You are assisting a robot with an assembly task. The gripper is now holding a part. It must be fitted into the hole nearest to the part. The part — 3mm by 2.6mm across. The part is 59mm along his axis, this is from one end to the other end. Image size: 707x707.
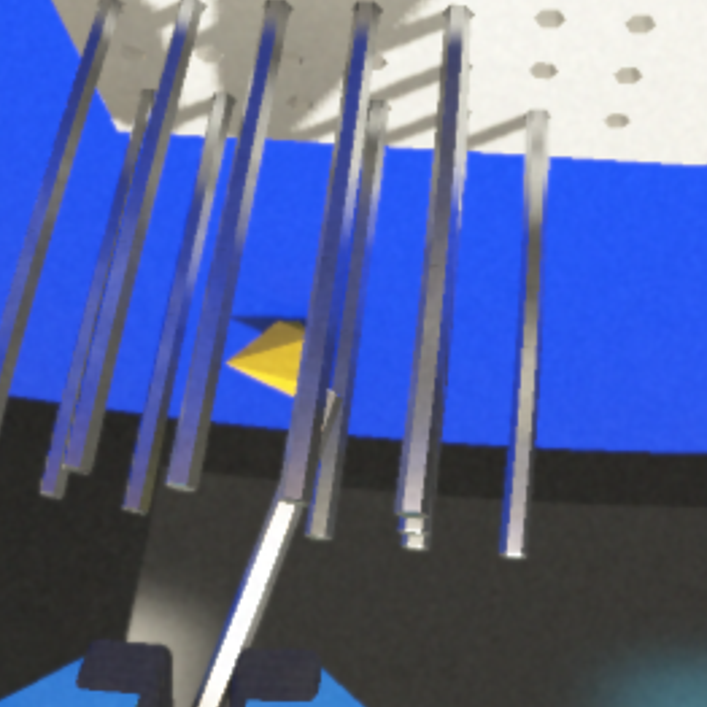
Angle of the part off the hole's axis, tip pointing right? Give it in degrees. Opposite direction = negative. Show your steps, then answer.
Tip at [329, 392]
30 mm back along its center line: [224, 668]
If it were straight, that would be at [284, 684]
The difference has a component of 62.5 px left
At about 10.49 px/mm, that's 62.5 / 10.49 = 6.0 mm
Its rear end leans asin(6.0 / 30) = 12° that way, so its tip points right
=> 12
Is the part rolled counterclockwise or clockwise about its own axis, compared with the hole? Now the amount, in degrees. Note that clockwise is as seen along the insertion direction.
Hard to tell from this view: probably between 14 deg clockwise and 28 deg counterclockwise. A closer look or another angle would help.
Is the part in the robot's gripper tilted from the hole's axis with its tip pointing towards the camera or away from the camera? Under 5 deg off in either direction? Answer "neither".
neither
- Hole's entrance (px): [372, 62]
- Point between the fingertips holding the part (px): [204, 702]
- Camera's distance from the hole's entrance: 12.0 cm
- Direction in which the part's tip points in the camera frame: [0.35, -0.83, 0.43]
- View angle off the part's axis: 77 deg
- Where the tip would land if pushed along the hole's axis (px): [374, 61]
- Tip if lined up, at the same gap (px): [327, 392]
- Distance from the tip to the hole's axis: 0.2 mm
